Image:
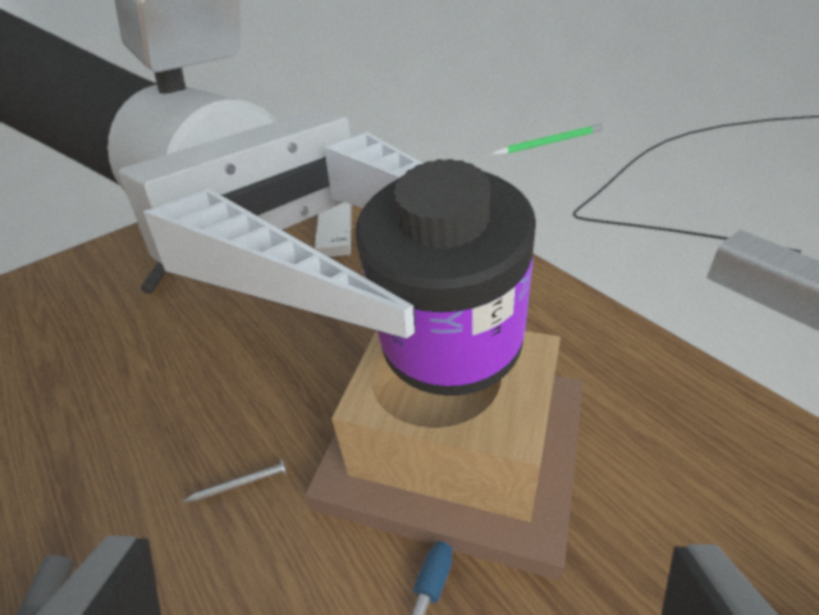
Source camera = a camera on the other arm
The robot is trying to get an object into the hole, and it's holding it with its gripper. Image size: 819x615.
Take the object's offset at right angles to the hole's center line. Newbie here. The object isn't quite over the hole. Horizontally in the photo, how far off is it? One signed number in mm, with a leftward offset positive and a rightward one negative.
-7.8 mm
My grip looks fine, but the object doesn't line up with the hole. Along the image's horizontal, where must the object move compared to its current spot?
To the left of it.
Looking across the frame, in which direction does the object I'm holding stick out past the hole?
To the right.
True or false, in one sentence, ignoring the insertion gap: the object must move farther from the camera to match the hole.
True, it must move farther from the camera.
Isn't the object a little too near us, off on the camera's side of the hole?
Yes
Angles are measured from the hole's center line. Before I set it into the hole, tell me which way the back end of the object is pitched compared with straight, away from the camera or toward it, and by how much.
Toward the camera by 8°
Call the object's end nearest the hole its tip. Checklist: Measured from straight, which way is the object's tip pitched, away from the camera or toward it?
The tip is pitched 8° away from the camera.
